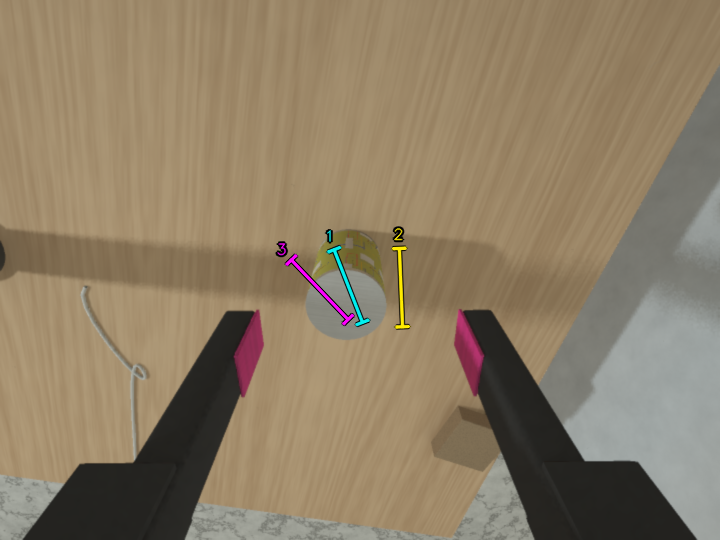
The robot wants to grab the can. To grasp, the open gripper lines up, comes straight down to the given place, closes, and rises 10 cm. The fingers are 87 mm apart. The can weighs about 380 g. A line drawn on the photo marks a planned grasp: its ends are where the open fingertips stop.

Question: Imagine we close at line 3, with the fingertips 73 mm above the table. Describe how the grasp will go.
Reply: A finger hits the can on the way in.
